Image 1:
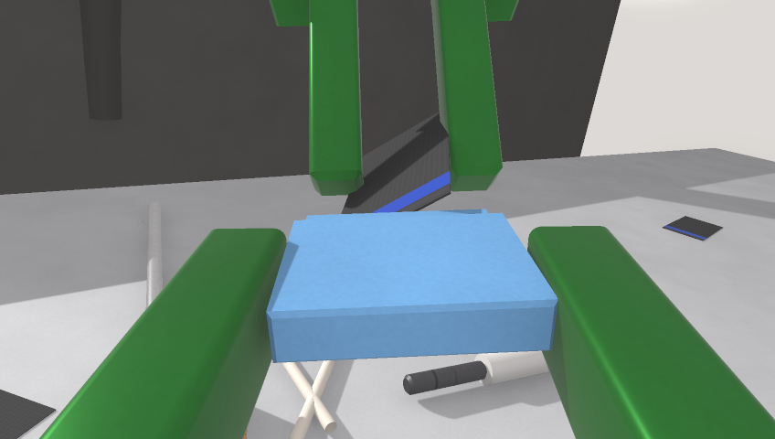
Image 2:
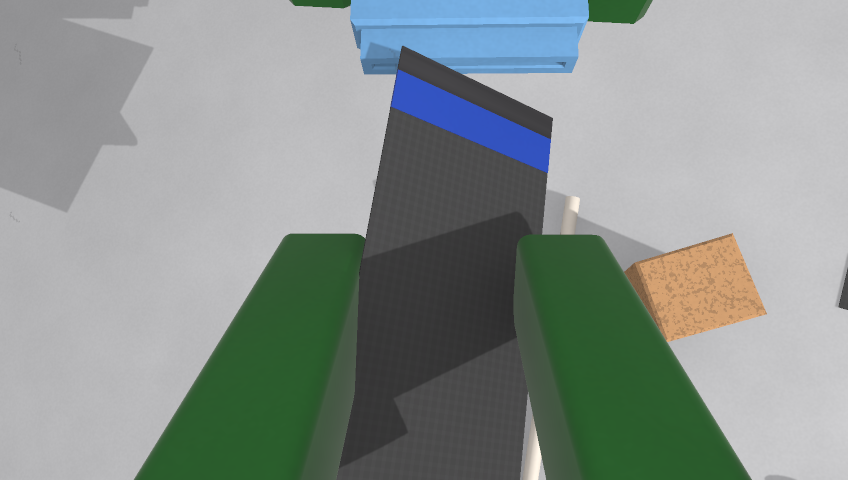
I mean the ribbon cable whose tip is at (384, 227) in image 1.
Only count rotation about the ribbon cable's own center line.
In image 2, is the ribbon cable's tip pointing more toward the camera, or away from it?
Away

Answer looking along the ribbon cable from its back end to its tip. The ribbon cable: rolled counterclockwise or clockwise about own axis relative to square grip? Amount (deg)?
Clockwise, 31°

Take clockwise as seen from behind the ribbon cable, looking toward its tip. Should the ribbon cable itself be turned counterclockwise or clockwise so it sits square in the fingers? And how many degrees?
Counterclockwise, 31°

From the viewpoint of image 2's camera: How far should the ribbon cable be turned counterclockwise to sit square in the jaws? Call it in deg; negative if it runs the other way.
31
